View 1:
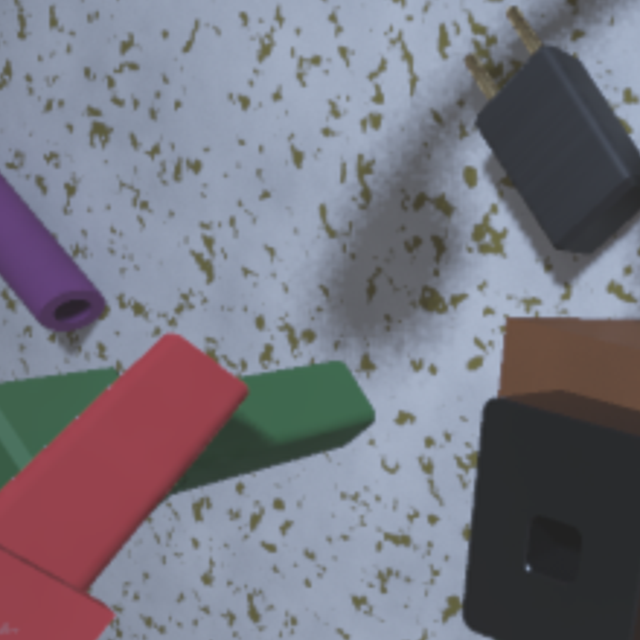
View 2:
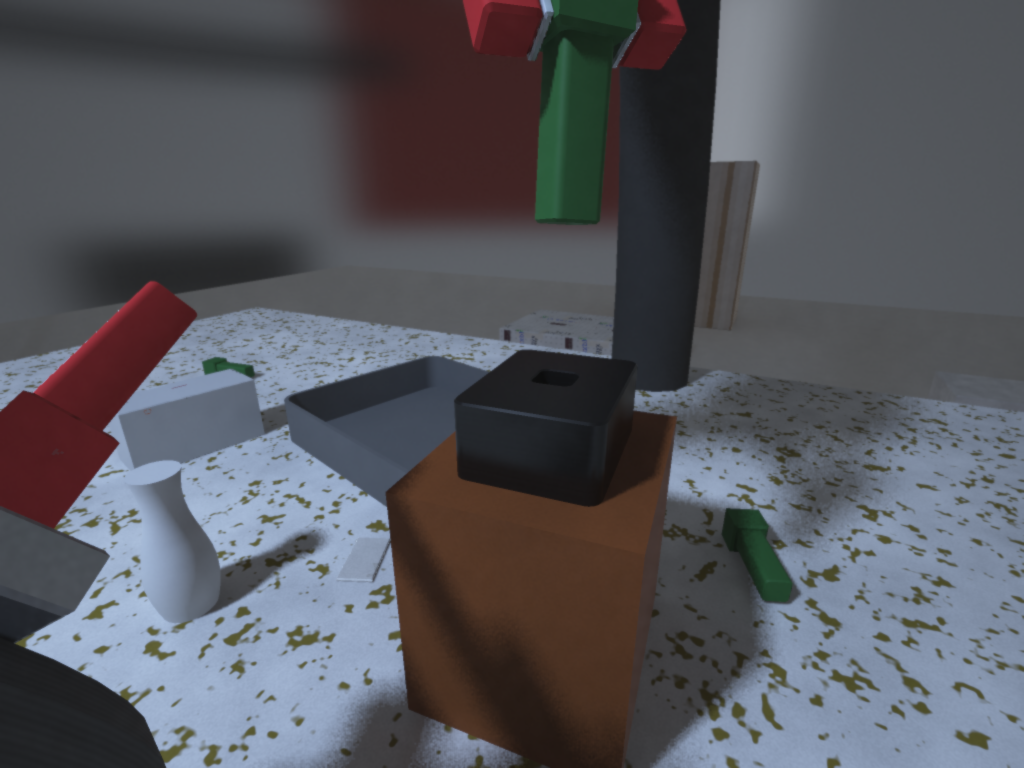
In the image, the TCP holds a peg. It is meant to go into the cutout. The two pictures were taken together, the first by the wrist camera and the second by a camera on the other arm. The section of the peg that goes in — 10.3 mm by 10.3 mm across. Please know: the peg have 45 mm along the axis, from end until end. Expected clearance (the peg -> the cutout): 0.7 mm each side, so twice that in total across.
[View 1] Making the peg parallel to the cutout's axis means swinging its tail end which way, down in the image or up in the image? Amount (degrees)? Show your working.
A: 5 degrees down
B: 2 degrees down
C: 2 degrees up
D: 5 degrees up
Tip at (343, 403)
30 mm back along its center line: (134, 450)
If it were straight, that would be at (133, 424)
The difference has a component of 24.9 px down in the image
At about 9.0 px/mm, that's 24.9 / 9.0 = 2.8 mm
Its tail end leans asin(2.8 / 30) = 5° that way, so its tip points up in the image
Answer: D
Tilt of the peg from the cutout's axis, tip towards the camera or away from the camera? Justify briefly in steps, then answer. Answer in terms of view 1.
If it were straight, the peg would be seen about 46° from end-on
It's seen about 48° from end-on
Its tail end leans 48 - 46 = 2° away from the camera, so its tip points towards the camera
Answer: towards
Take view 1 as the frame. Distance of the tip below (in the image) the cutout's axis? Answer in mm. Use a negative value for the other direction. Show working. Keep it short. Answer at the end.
Tip at (343, 403), cutout at (552, 550)
Gap along the axis ≈ 43.5 mm
Pushed straight in, it lands at (524, 385)
Its miss has a component of 166.8 px up in the image
Scale that way ≈ 5.2 px/mm
Offset = 166.8 / 5.2 = 32.1 mm
Answer: -32.1
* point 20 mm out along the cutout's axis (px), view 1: (486, 576)
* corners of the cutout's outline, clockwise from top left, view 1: (530, 514), (582, 530), (574, 586), (523, 569)
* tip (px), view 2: (566, 223)
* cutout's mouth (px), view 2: (555, 377)
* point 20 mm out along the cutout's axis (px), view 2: (557, 307)
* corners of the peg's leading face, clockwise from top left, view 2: (535, 223), (555, 221), (599, 224), (576, 225)
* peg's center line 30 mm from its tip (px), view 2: (577, 48)
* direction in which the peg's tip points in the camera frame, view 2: [-0.04, 0.96, 0.26]
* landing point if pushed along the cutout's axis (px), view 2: (559, 426)
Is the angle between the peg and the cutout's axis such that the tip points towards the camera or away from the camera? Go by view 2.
towards
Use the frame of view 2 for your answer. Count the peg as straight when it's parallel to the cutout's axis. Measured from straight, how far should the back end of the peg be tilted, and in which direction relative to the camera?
6°, toward the camera
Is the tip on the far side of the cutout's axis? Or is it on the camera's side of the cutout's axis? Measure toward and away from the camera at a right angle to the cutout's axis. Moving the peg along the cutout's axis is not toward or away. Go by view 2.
camera's side
